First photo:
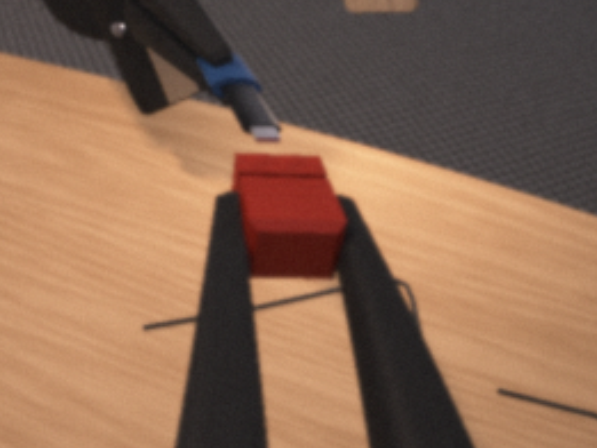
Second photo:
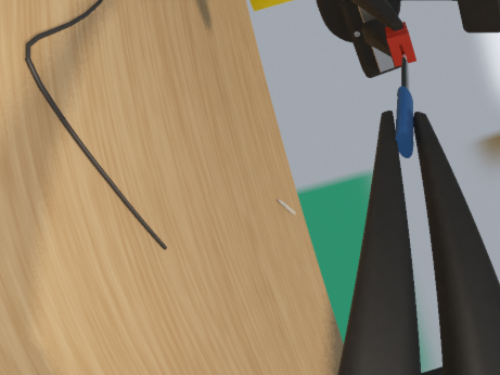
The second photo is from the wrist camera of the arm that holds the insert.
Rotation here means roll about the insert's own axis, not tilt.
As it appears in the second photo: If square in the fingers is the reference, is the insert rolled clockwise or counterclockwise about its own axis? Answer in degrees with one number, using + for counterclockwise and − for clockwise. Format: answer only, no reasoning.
+22

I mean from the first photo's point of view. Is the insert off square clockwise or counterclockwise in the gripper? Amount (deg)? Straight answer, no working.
clockwise, 22°

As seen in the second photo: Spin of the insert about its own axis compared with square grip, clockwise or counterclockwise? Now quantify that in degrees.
counterclockwise, 22°

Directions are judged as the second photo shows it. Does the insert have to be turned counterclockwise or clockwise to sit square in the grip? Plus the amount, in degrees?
clockwise, 22°
